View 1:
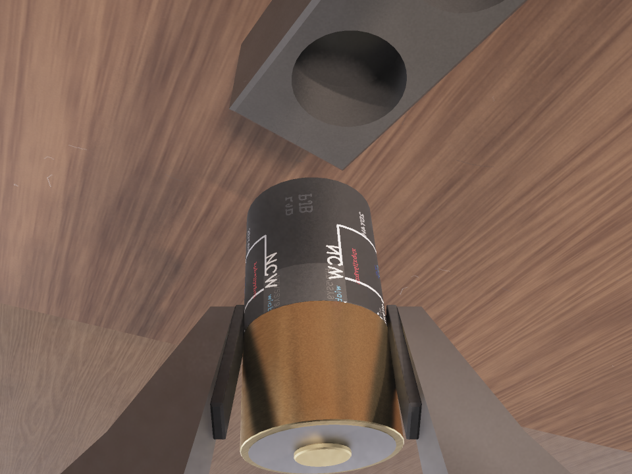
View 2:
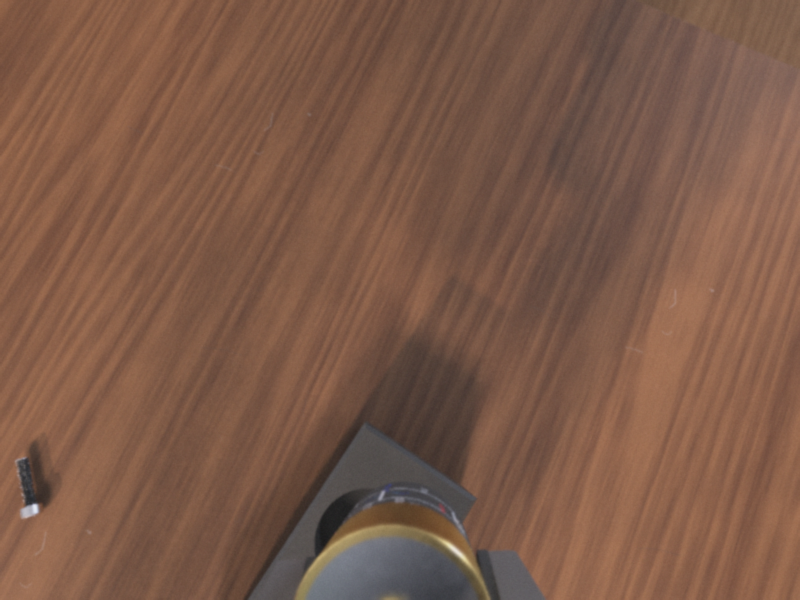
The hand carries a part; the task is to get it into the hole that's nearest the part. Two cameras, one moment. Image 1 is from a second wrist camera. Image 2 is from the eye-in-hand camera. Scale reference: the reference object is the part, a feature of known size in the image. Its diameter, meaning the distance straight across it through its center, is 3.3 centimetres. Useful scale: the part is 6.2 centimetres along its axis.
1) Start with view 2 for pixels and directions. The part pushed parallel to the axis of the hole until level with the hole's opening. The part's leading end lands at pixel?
(397, 514)

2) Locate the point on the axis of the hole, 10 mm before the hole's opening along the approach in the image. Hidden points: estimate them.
(366, 549)

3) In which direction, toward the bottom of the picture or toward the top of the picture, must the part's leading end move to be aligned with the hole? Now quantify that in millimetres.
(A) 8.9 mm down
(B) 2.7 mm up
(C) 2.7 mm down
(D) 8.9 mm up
A

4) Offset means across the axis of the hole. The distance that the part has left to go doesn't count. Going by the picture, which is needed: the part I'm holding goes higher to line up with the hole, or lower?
lower

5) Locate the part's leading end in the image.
(404, 547)

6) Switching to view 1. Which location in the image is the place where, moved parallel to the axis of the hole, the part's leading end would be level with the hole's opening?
(314, 103)

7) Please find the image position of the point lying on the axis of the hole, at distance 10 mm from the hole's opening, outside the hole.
(349, 103)

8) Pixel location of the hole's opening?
(348, 82)

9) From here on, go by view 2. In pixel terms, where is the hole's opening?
(366, 542)

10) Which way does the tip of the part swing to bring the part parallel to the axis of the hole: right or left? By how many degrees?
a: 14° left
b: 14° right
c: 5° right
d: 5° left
d

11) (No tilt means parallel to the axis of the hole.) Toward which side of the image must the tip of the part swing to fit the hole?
Left

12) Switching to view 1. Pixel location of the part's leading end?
(308, 219)

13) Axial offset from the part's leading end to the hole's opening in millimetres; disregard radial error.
48.3 mm

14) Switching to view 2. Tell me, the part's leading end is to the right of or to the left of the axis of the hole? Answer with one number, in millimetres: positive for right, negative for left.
+10.3

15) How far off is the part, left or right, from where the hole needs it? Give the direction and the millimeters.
10.3 mm right

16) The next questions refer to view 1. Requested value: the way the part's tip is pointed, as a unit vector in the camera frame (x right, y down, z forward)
[-0.05, -0.78, 0.62]

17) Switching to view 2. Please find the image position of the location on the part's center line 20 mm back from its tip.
(401, 567)
